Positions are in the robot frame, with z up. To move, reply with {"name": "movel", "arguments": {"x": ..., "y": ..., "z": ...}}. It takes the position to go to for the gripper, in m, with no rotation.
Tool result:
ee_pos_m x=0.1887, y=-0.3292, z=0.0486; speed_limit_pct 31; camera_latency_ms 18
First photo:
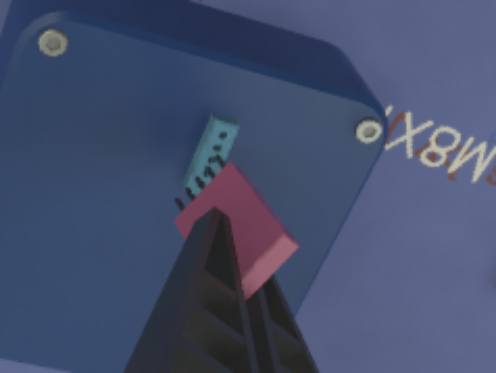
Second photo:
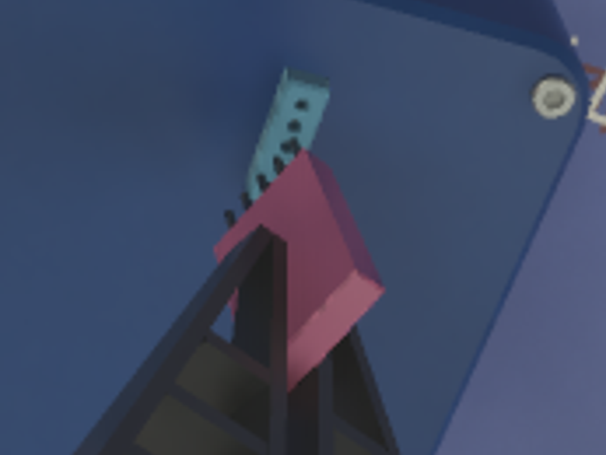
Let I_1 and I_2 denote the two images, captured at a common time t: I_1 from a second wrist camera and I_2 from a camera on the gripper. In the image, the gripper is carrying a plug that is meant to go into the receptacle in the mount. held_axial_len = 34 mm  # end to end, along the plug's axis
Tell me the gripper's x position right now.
0.1887 m
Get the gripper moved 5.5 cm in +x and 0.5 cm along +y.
{"name": "movel", "arguments": {"x": 0.2437, "y": -0.3242, "z": 0.0486}}
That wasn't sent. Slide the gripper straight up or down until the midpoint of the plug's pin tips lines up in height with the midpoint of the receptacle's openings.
{"name": "movel", "arguments": {"x": 0.1887, "y": -0.3292, "z": 0.0461}}
